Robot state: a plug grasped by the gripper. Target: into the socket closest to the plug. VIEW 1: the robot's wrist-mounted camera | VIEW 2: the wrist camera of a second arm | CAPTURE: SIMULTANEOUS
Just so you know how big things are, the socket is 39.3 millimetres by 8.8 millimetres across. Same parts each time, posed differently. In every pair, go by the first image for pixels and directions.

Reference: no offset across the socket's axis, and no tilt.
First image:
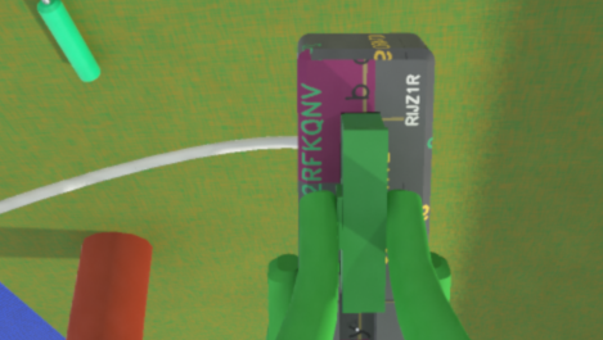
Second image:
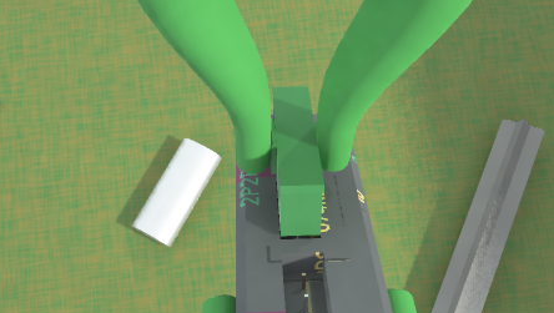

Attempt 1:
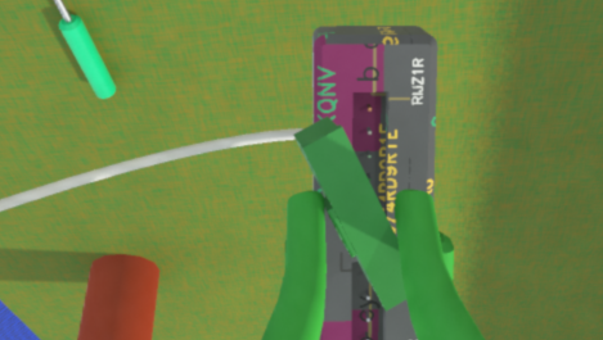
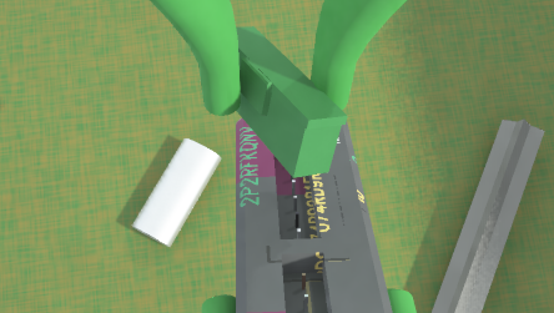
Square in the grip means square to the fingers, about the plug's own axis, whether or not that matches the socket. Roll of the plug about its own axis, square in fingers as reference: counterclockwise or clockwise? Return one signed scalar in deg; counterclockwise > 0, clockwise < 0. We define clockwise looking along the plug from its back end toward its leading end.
26
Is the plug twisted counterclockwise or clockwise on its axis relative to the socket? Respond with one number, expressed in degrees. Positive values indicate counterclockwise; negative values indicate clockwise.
26
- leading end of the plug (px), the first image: [347, 199]
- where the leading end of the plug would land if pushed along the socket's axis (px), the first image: [343, 175]
